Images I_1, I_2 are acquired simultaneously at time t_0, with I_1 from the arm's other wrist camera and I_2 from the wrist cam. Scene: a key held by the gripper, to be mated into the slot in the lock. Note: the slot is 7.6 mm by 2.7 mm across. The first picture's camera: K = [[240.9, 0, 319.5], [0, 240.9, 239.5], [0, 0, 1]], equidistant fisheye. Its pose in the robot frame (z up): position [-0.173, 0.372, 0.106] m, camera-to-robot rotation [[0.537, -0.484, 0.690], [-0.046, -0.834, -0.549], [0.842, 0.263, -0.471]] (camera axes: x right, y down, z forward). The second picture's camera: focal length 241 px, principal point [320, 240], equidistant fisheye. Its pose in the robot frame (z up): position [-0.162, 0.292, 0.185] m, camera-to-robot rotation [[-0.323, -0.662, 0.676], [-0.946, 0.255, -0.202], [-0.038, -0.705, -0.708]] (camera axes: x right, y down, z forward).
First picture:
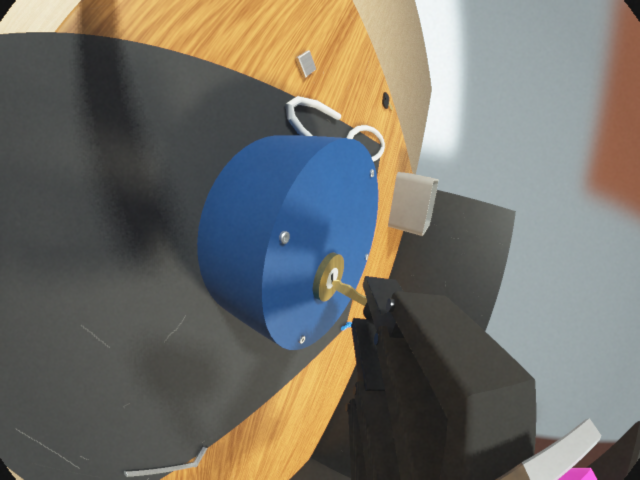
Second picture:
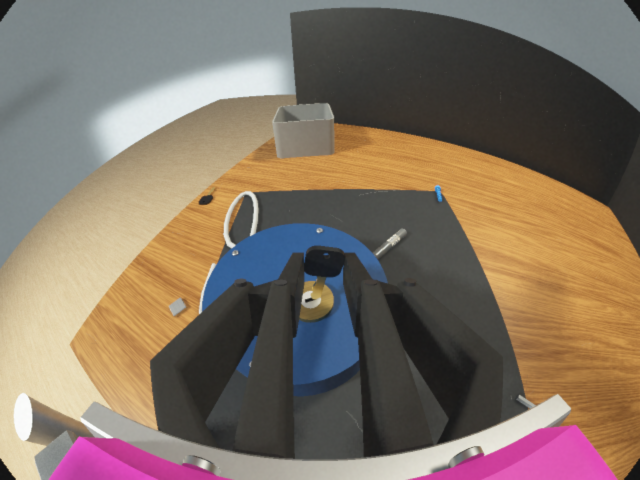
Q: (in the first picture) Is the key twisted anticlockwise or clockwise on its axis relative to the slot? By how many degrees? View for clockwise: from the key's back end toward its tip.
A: 19° clockwise
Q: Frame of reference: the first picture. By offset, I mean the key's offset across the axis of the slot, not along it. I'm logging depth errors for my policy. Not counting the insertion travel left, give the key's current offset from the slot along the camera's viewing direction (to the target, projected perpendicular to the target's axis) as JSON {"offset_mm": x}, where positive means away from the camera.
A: {"offset_mm": 1.9}
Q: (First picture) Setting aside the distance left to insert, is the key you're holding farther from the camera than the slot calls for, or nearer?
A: Farther
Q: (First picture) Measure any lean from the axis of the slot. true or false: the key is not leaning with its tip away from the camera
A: true
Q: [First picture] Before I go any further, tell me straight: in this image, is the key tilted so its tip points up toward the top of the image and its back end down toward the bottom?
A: Yes
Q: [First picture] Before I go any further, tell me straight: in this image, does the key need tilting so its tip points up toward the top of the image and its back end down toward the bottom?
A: No
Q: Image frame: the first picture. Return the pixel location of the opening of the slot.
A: [332, 278]
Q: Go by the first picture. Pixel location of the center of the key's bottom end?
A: [333, 281]
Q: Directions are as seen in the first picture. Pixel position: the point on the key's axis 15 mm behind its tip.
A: [355, 294]
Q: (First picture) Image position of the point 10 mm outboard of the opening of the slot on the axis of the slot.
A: [347, 284]
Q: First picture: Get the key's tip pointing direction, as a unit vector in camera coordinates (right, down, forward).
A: [-0.83, -0.44, 0.34]
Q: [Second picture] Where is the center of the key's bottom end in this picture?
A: [314, 298]
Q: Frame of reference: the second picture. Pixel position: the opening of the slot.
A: [310, 299]
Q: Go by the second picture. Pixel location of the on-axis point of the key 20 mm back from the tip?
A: [319, 278]
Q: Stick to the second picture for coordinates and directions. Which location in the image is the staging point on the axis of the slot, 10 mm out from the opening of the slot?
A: [309, 291]
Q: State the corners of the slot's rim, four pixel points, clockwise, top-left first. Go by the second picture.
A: [304, 299], [315, 296], [317, 299], [305, 302]
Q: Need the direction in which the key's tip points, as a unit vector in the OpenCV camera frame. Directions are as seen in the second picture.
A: [-0.17, 0.74, 0.65]
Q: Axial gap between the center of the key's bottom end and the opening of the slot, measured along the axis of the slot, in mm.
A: 0.4 mm
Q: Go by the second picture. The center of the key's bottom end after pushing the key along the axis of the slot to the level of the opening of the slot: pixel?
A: [314, 298]
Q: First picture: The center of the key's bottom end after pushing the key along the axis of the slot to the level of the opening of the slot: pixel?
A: [332, 281]
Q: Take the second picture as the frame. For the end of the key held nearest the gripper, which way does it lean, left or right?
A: right
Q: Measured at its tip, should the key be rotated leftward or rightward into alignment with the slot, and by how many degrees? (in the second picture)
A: Rightward, 12°
